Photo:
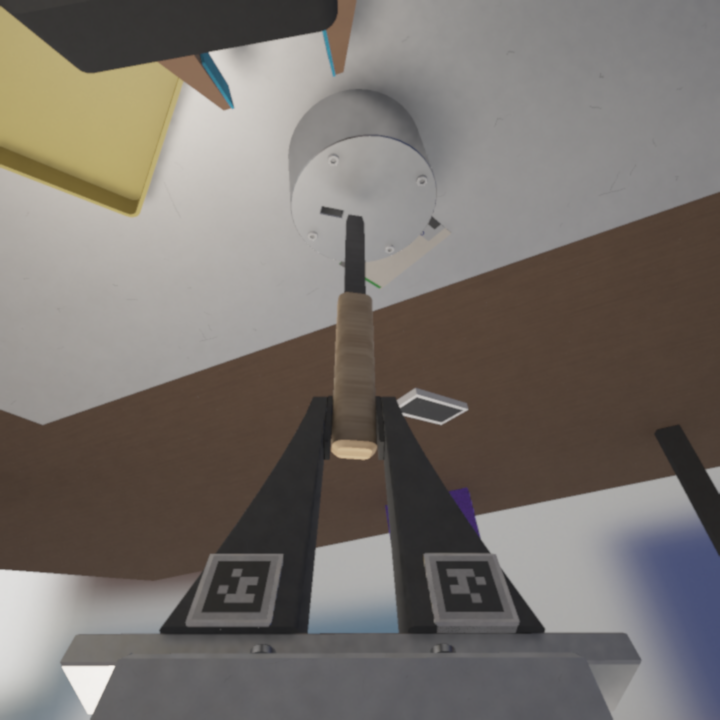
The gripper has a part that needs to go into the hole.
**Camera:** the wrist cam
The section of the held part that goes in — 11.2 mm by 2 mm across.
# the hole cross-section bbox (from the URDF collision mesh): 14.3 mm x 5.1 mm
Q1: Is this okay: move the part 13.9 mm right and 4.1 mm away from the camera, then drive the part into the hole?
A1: No. That move goes the wrong way. Tilt the part's tail end 6 degrees right and 6 degrees away from the camera, pivoting on its tip. Twist it 8 degrees clockwise, as seen from its tail end. Move the part 13.9 mm left and 4.1 mm away from the camera. Then push it straight in.
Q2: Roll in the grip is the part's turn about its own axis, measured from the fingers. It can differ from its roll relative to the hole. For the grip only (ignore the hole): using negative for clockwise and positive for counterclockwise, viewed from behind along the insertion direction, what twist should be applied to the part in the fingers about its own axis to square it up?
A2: 8°
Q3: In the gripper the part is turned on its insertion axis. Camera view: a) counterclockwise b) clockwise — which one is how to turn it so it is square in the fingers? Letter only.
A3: a
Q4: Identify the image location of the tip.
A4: [355, 215]
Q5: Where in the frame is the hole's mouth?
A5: [332, 212]
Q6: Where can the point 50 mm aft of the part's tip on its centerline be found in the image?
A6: [354, 268]
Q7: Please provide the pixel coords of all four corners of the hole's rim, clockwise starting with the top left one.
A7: [322, 206], [344, 211], [341, 217], [320, 213]
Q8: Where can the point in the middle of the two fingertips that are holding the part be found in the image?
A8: [354, 404]
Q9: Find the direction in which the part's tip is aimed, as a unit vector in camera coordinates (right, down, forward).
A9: [0.00, -0.79, 0.61]
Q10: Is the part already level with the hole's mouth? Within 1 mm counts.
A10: No
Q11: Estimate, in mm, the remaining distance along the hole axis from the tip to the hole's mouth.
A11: 12.3 mm
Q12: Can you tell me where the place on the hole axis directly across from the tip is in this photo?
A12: [333, 224]
